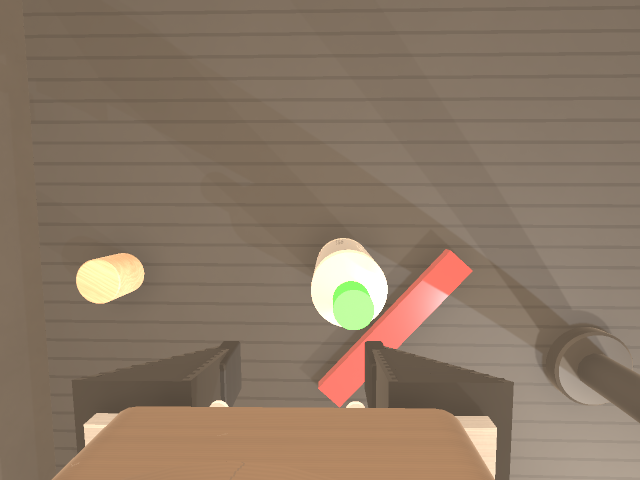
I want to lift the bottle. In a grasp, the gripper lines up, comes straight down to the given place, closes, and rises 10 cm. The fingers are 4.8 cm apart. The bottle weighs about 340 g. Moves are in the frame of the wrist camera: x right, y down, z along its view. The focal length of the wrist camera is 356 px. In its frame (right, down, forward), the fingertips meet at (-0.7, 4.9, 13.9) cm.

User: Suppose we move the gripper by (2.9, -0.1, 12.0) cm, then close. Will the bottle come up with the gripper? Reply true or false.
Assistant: true
